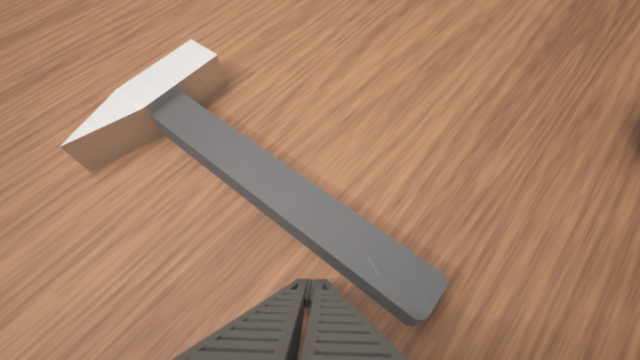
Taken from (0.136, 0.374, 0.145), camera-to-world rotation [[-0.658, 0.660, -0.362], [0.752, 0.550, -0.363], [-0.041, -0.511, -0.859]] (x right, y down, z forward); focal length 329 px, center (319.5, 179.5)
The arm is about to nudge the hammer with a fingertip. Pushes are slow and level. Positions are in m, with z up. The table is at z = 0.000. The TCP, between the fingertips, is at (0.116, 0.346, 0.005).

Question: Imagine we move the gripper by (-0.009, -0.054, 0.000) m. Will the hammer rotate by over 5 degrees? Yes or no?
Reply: No

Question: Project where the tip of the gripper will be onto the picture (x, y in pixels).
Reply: (242, 196)

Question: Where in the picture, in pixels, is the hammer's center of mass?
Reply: (172, 106)

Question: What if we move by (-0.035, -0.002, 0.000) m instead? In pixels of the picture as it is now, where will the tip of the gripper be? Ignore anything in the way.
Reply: (358, 221)
